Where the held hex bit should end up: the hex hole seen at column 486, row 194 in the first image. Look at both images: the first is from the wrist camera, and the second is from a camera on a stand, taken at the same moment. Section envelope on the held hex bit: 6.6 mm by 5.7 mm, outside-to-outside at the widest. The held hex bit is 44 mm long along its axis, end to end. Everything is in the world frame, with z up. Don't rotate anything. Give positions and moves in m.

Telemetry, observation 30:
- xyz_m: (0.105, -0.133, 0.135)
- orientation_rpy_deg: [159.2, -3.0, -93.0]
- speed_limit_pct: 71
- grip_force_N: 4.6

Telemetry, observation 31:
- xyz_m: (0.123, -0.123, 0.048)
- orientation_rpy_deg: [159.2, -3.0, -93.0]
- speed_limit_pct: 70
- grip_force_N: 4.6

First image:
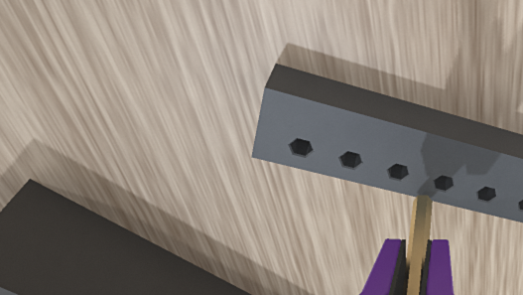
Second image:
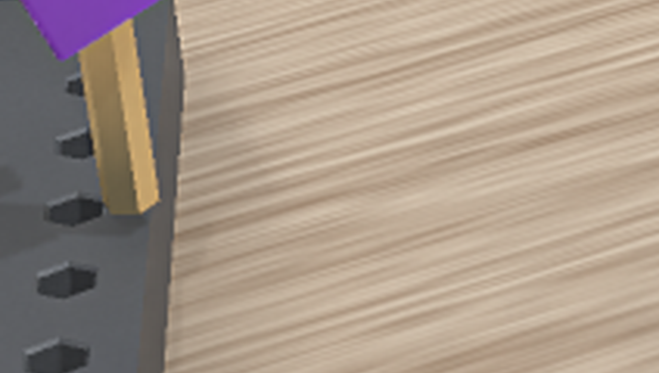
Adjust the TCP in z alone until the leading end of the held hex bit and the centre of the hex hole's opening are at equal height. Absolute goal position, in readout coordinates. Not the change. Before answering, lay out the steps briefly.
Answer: Now at (0.123, -0.123, 0.048)
Move by (0.000, 0.000, -0.003)
x: 0.123 + 0.000 = 0.123
y: -0.123 + 0.000 = -0.123
z: 0.048 - 0.003 = 0.045
=> (0.123, -0.123, 0.045)
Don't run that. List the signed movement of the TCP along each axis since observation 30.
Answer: (0.018, 0.010, -0.087)
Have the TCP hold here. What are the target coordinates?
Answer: (0.123, -0.123, 0.048)
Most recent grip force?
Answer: 4.6 N
